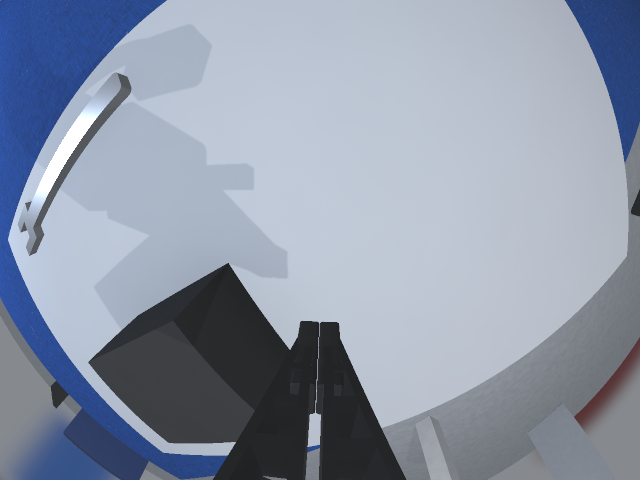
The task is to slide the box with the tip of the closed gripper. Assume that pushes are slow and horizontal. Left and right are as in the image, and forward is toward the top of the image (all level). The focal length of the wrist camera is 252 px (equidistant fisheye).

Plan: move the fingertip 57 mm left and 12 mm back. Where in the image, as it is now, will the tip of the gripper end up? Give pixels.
(200, 346)

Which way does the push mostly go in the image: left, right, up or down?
left

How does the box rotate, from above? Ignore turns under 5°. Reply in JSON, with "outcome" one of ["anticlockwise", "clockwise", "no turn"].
{"outcome": "anticlockwise"}
